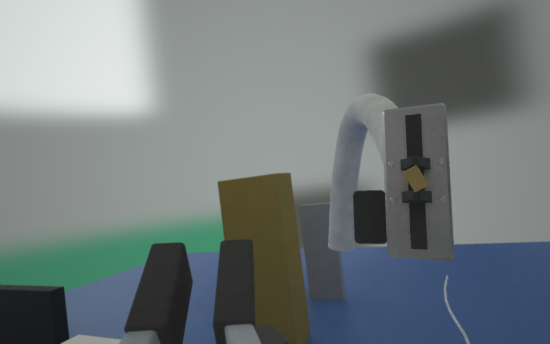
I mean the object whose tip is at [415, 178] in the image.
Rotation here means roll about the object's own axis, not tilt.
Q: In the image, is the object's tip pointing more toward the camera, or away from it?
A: toward
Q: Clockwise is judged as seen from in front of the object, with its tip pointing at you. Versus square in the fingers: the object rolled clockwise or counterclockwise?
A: counterclockwise
